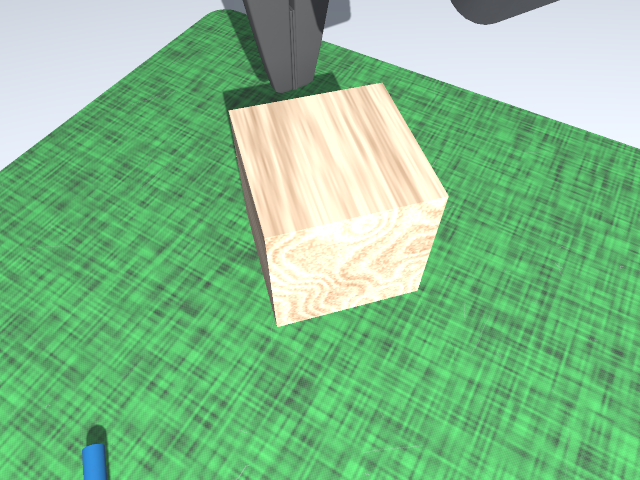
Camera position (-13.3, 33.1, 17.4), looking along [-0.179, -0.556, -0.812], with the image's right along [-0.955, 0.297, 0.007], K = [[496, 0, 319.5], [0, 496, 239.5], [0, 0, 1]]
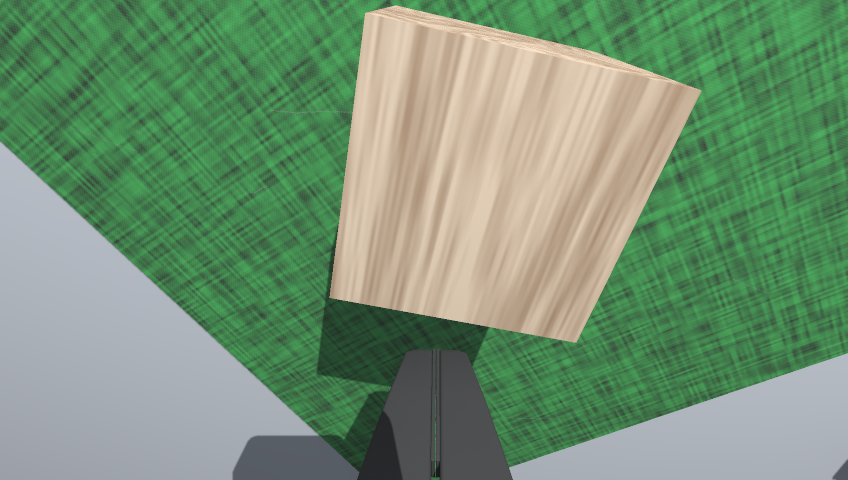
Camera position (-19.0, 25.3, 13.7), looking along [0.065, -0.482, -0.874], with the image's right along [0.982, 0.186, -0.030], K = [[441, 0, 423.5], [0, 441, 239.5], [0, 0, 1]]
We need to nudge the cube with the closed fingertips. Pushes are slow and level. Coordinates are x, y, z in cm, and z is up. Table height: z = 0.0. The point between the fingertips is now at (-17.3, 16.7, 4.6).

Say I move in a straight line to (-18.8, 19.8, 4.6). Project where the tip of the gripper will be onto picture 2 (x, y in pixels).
(401, 252)

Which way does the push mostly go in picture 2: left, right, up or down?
up

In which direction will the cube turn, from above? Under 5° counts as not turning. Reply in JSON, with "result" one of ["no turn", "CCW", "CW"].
{"result": "CW"}

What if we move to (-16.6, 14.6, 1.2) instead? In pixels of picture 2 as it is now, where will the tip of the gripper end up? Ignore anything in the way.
(446, 334)

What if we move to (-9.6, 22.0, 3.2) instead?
(771, 212)
